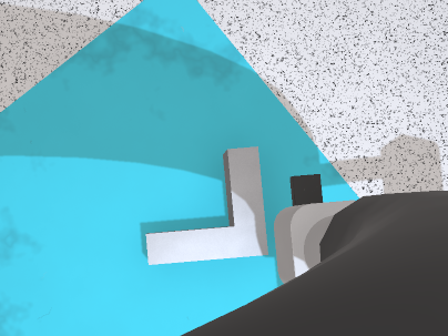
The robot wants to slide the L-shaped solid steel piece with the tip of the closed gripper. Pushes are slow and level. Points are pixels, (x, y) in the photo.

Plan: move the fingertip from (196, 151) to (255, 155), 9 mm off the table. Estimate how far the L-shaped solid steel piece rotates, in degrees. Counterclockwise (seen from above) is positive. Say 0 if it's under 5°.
-27
